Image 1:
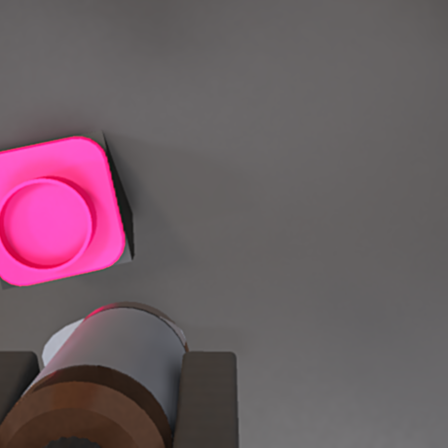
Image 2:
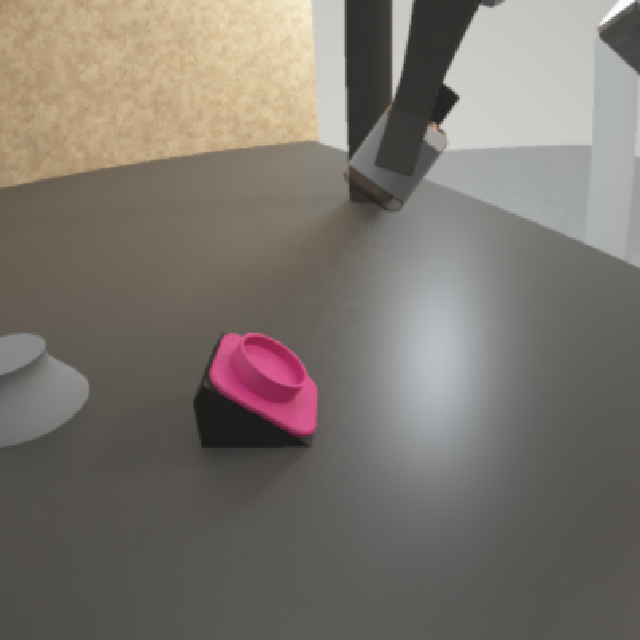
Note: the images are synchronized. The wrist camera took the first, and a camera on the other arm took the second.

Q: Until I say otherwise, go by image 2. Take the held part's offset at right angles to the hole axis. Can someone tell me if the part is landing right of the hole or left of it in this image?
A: It's landing left of it.
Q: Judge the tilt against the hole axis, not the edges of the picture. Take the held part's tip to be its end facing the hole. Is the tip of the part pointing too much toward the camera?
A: Yes
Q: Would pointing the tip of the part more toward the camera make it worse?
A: Yes
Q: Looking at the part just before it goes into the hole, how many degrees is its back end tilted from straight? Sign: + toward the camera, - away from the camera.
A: -5.7°
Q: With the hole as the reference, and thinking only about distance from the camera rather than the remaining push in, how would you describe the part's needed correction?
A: Further from the camera
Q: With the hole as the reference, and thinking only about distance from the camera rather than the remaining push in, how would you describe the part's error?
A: Closer to the camera than the target
